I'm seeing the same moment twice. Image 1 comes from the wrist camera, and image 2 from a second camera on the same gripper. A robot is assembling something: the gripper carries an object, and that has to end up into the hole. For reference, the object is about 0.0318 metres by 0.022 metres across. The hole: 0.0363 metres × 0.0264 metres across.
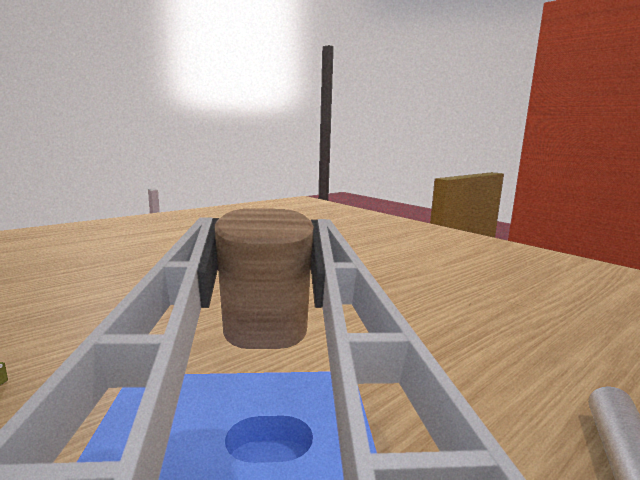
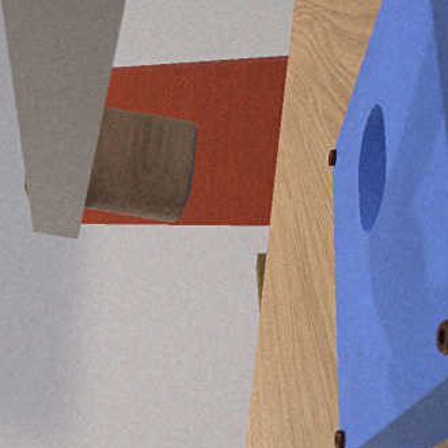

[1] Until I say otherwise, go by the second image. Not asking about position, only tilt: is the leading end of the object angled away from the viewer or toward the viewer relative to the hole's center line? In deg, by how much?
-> 12° away
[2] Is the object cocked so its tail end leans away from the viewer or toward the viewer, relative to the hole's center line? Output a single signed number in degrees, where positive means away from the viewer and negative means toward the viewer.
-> -12
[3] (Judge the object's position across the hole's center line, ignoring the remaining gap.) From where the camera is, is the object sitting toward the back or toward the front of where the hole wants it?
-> front
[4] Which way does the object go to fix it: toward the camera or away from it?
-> Away from the camera, 1.5 mm.
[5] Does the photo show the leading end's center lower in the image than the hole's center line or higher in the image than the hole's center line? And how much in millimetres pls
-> 0.4 mm lower
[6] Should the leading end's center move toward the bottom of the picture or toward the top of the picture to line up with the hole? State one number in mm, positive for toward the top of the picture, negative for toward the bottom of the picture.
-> 0.4
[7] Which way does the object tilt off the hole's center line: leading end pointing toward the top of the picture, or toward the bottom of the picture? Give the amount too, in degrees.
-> 10° down
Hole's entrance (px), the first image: (269, 437)
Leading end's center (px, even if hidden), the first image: (265, 329)
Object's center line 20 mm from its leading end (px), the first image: (265, 288)
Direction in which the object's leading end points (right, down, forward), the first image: [-0.05, 0.86, 0.51]
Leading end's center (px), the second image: (186, 172)
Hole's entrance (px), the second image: (371, 168)
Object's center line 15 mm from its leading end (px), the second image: (137, 164)
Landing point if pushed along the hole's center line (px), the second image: (372, 170)
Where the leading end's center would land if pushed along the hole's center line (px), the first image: (266, 439)
